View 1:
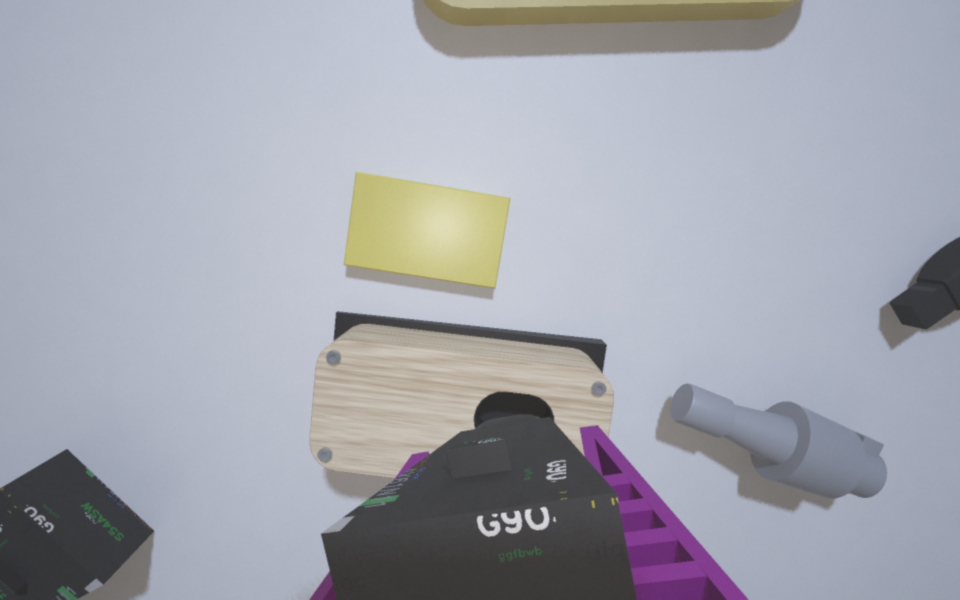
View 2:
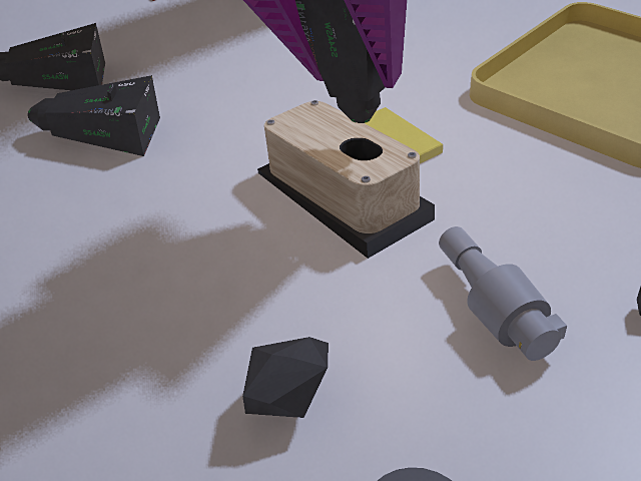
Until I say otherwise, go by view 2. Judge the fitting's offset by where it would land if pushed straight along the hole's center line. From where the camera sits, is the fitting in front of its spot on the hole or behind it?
behind

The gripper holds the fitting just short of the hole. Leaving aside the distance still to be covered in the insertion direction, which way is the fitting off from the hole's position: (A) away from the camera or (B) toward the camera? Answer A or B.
A

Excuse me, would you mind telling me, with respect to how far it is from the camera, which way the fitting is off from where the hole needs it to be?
Too far from the camera

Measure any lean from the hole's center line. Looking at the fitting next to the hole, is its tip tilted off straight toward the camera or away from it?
Its tip is tilted off toward the camera.

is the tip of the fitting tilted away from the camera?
no

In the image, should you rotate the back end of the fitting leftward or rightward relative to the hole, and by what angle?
Rightward, 4.1°

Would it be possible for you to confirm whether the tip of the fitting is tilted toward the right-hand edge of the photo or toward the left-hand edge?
It is tilted toward the right-hand edge.

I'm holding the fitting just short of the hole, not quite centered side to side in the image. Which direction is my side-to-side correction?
Leftward.

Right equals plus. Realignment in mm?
-0.9 mm

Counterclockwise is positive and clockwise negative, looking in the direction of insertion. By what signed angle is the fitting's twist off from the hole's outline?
+18.6°

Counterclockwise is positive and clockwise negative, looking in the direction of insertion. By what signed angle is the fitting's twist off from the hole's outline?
+18.6°
